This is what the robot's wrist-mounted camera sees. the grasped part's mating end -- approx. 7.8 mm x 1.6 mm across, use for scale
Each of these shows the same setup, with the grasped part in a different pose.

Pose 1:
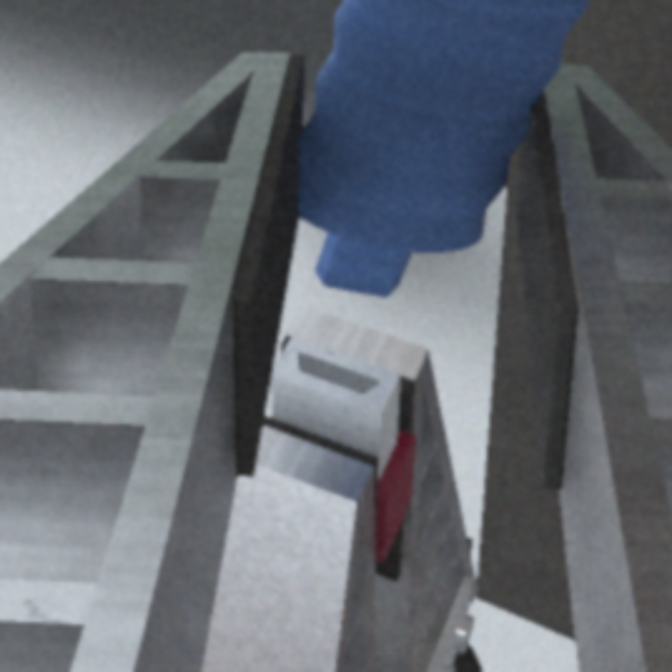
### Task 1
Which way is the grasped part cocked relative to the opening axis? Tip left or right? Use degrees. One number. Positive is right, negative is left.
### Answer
-12.5

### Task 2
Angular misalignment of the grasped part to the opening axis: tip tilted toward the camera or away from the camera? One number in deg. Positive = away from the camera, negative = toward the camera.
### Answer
-0.3

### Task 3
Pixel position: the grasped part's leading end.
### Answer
(355, 285)

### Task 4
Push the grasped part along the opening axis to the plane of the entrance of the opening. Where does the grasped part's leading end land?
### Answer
(354, 336)

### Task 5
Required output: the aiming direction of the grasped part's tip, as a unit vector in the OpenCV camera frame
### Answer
[-0.24, 0.68, 0.69]

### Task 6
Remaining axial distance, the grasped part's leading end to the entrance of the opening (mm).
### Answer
7.7 mm

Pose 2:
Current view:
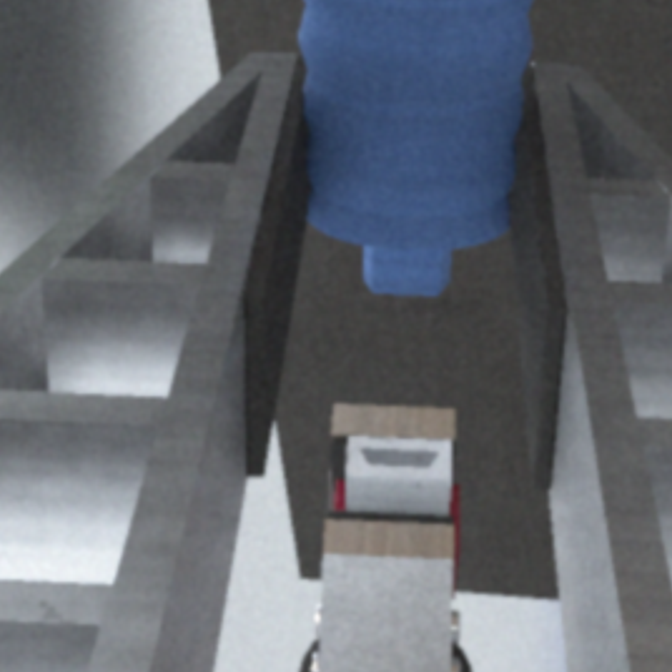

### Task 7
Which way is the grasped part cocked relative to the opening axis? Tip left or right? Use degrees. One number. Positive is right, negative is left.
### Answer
0.0

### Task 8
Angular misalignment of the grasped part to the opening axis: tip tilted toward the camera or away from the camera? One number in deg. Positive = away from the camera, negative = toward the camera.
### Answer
0.0

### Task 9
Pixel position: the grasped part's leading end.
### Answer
(405, 287)

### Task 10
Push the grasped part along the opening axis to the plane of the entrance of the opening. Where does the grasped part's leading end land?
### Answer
(399, 457)

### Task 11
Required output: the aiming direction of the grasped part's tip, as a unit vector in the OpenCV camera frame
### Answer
[-0.01, 0.69, 0.73]

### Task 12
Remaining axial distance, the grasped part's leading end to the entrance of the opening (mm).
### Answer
29.6 mm

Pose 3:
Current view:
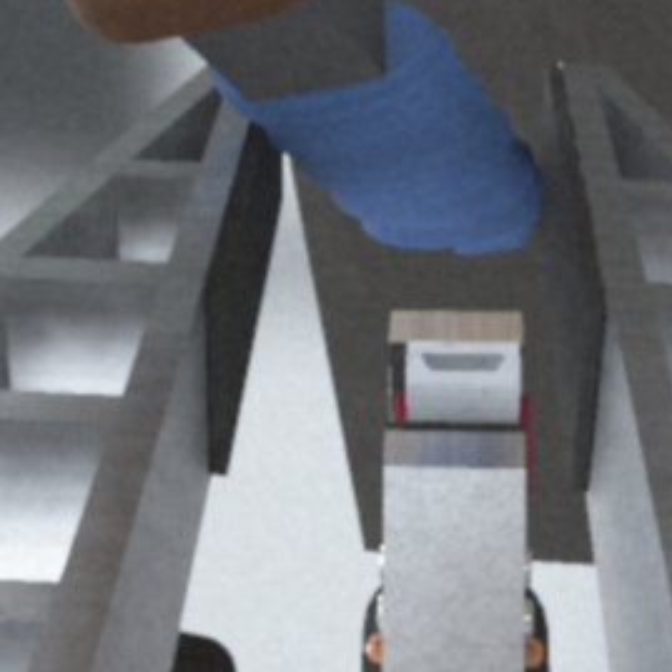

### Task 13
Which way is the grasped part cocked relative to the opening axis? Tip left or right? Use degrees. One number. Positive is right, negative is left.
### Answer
17.9

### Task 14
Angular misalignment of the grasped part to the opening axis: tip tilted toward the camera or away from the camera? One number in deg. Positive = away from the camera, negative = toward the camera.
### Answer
18.3

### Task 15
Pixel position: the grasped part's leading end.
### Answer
(492, 243)

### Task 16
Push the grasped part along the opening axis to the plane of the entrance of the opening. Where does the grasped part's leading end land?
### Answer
(489, 322)

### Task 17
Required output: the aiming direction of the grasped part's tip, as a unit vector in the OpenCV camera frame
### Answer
[0.36, 0.40, 0.84]

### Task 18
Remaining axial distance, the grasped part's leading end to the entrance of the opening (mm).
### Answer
12.8 mm

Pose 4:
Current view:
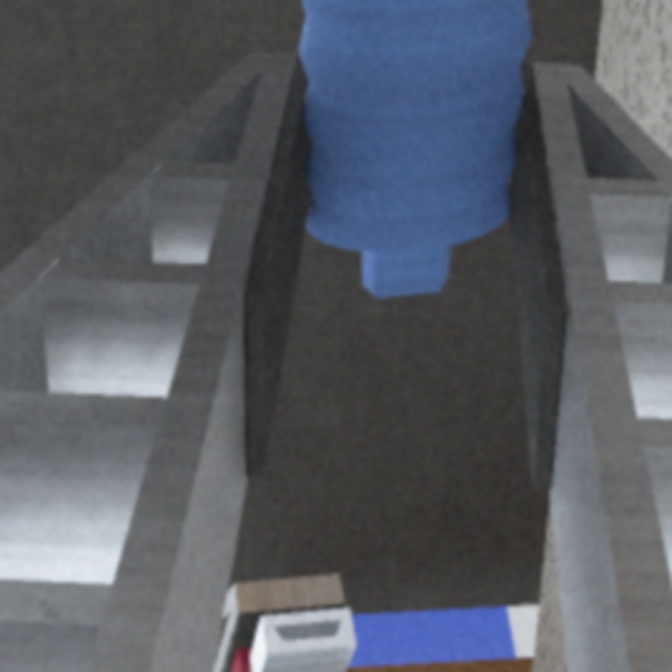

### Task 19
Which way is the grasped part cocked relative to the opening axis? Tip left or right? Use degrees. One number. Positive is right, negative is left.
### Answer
8.8

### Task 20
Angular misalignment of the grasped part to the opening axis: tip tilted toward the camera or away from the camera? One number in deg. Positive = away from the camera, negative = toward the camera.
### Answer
3.2

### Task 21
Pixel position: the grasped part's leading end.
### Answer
(406, 287)

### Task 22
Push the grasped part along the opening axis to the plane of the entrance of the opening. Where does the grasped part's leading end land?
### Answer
(305, 617)

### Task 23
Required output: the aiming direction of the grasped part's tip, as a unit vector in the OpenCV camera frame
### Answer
[-0.01, 0.69, 0.73]

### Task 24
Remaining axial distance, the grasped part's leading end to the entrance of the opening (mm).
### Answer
65.9 mm

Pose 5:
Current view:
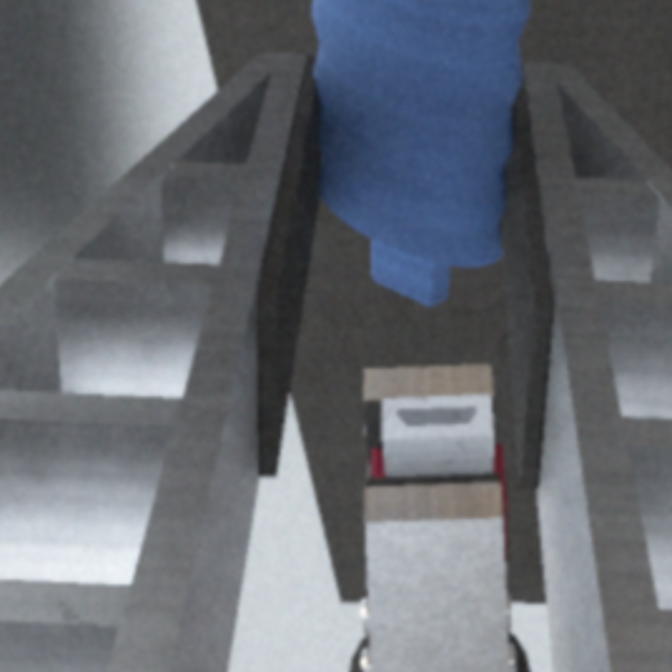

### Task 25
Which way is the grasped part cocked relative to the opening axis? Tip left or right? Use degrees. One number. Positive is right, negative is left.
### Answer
-3.2

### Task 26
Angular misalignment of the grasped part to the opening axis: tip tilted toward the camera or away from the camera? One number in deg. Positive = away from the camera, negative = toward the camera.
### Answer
1.0

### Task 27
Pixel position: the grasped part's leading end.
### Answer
(406, 287)

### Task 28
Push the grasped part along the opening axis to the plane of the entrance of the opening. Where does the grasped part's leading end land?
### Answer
(412, 411)

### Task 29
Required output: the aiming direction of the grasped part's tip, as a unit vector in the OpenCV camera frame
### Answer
[-0.01, 0.69, 0.73]

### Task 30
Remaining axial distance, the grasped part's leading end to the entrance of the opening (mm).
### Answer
20.1 mm

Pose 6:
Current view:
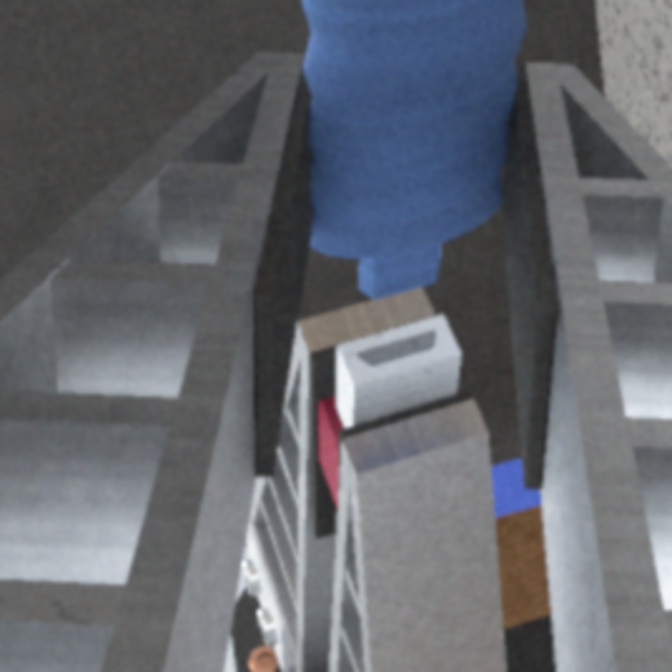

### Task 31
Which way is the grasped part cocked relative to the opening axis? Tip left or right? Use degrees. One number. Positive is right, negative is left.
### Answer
-0.1

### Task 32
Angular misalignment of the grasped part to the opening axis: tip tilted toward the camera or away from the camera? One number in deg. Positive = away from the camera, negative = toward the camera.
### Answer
-0.4

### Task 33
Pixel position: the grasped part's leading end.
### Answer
(402, 284)

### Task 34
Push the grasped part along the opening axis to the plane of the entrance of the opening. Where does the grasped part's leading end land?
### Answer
(398, 349)

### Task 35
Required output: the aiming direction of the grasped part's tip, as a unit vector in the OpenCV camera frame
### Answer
[-0.03, 0.67, 0.74]

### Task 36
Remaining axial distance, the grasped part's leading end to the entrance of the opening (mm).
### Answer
10.7 mm

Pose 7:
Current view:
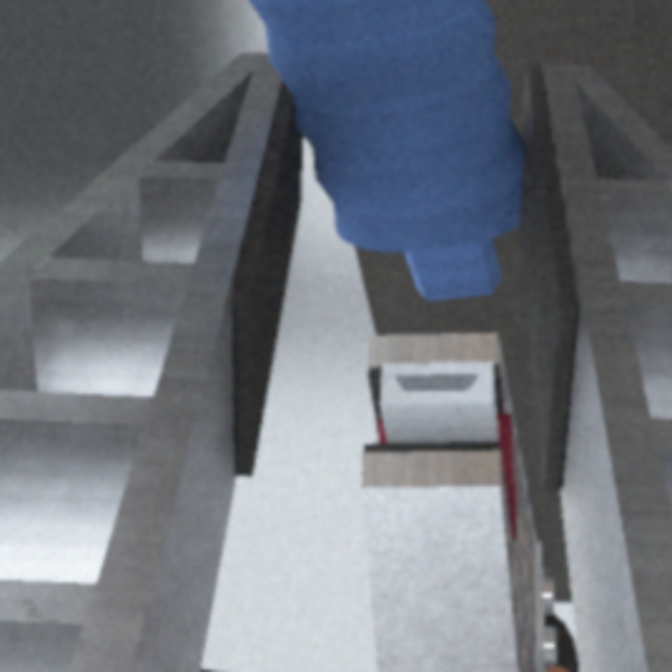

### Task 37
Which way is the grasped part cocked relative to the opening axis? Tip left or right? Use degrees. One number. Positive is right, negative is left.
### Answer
7.6

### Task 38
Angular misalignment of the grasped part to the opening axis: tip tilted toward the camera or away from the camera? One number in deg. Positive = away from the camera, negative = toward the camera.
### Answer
-2.0

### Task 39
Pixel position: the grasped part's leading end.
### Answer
(459, 290)

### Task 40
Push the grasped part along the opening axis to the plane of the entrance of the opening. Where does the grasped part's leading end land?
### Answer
(470, 392)

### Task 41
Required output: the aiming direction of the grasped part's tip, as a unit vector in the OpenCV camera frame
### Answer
[0.23, 0.70, 0.67]

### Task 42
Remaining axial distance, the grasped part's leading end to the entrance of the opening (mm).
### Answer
16.2 mm

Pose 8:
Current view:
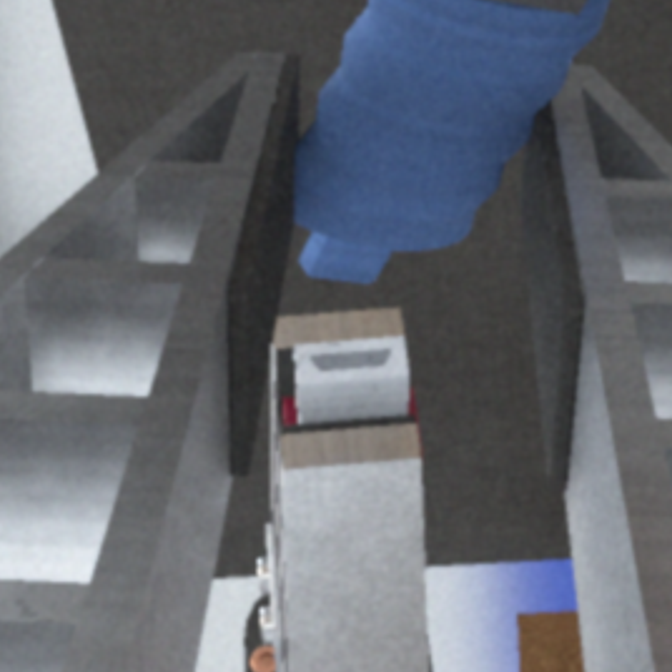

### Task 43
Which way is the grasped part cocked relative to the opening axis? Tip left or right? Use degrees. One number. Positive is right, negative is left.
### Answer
-17.0

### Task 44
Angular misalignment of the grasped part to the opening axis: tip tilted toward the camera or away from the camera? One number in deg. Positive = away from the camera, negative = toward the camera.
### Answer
4.8

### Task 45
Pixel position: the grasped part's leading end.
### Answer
(339, 272)

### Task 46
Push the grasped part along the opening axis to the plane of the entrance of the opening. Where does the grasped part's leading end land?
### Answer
(341, 368)

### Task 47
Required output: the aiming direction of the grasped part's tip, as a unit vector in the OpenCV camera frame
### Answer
[-0.31, 0.60, 0.74]

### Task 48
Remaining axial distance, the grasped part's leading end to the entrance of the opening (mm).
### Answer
15.4 mm
